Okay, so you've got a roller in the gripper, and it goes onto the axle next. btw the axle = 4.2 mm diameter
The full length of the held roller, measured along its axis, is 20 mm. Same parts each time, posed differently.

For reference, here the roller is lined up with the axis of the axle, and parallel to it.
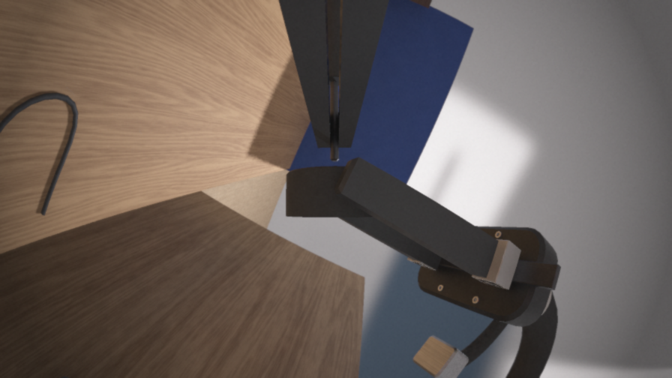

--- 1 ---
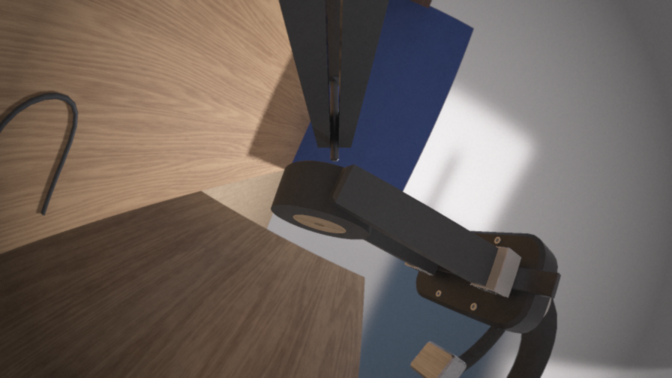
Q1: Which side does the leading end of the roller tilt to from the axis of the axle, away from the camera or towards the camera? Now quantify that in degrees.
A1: Away, 16°
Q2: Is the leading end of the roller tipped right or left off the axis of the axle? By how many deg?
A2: Right, 15°

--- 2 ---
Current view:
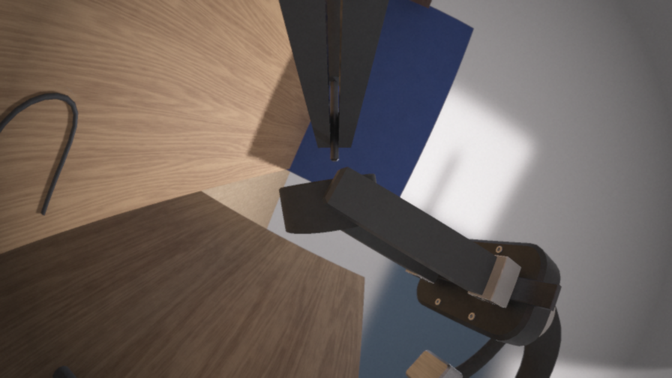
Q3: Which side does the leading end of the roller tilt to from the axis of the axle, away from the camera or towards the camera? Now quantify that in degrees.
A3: Towards, 6°
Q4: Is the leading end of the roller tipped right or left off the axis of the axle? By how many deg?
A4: Left, 9°

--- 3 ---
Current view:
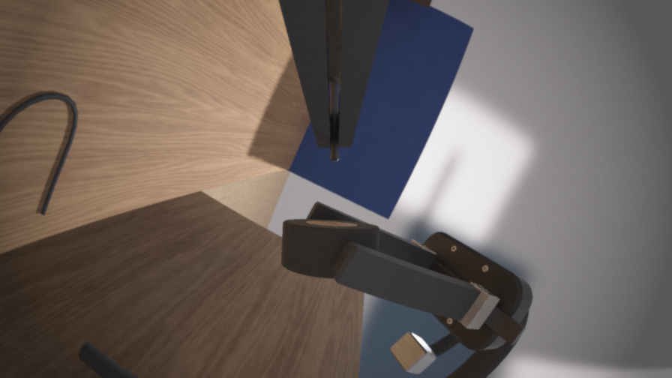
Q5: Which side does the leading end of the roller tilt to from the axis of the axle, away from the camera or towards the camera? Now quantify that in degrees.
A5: Towards, 2°
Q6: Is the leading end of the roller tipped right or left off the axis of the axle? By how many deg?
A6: Right, 4°

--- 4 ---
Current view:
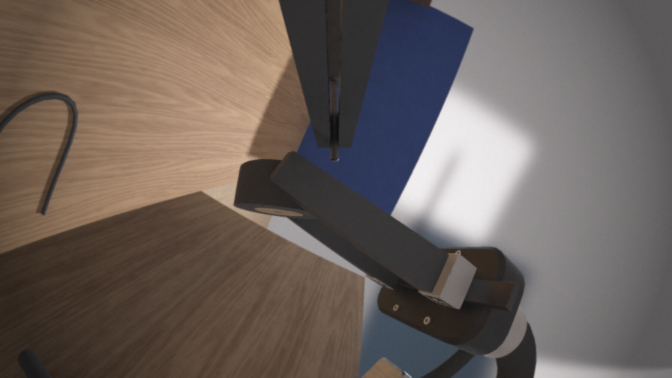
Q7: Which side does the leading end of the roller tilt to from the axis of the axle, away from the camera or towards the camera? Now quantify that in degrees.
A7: Away, 7°
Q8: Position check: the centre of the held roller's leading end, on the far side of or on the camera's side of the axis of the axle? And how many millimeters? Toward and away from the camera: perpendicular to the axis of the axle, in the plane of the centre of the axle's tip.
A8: Far side, 9.8 mm
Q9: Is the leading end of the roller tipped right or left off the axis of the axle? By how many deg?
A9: Right, 6°

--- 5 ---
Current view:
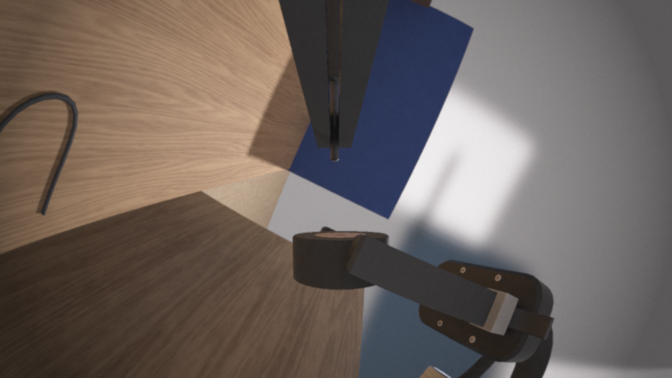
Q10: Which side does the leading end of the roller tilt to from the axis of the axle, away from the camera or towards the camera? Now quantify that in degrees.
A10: 0°
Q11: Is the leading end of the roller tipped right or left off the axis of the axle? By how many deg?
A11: 0°
